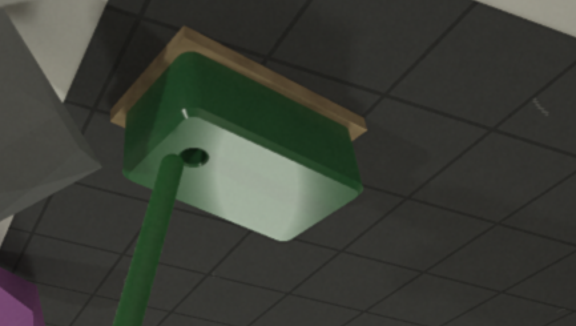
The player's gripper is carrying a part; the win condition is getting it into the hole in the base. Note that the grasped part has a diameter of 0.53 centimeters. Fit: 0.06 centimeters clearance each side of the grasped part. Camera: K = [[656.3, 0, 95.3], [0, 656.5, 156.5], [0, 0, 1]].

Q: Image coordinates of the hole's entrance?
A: [193, 157]

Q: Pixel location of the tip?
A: [174, 156]

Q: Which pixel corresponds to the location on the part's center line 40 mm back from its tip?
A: [132, 308]

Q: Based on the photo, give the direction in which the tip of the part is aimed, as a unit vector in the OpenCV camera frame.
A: [0.28, -0.73, 0.63]

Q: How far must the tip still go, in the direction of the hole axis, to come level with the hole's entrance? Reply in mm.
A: 4 mm

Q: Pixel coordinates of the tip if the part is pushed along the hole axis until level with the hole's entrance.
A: [174, 145]

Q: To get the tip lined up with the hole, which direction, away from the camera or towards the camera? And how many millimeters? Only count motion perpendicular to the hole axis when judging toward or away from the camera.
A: away, 5 mm

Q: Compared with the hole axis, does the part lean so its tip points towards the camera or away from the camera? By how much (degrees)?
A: away, 3°

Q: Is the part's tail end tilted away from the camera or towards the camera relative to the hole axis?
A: towards

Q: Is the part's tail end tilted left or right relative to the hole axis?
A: left

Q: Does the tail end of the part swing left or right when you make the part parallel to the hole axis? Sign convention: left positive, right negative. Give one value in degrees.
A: -12
